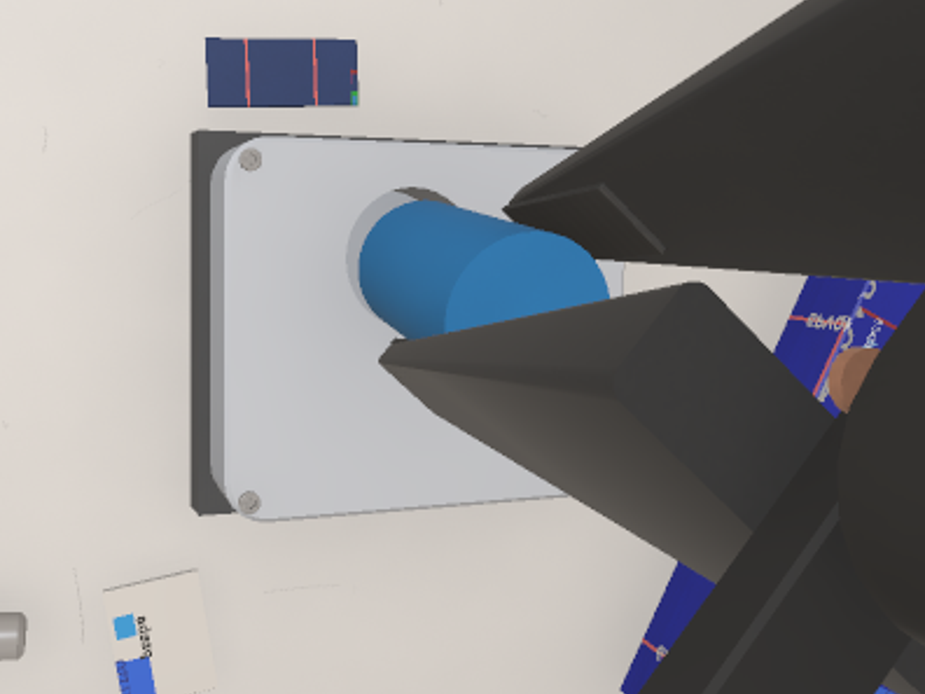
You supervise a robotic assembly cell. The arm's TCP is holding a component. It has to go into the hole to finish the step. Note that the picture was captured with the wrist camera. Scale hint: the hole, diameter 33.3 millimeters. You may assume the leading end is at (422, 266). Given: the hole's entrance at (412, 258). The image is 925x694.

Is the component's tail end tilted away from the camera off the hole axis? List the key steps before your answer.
Leading end at (422, 266)
50 mm back along its center line: (513, 312)
If it were straight, that would be at (533, 276)
The difference has a component of 15.6 px toward the camera
At about 4.99 px/mm, that's 15.6 / 4.99 = 3.1 mm
Its tail end leans asin(3.1 / 50) = 4° that way, so its leading end points away from the camera
Answer: No

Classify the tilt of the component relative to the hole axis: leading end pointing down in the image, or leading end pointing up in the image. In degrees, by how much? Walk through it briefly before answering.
Leading end at (422, 266)
50 mm back along its center line: (513, 312)
If it were straight, that would be at (533, 276)
The difference has a component of 37.6 px down in the image
At about 5.61 px/mm, that's 37.6 / 5.61 = 6.7 mm
Its tail end leans asin(6.7 / 50) = 8° that way, so its leading end points up in the image
Answer: 8° up
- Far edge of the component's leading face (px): (484, 271)
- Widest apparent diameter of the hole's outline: 141 px
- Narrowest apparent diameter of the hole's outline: 130 px
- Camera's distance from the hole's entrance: 21.8 cm
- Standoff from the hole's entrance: 6.0 mm
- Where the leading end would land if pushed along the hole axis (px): (412, 266)
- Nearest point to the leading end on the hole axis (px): (422, 258)
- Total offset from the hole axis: 1.9 mm
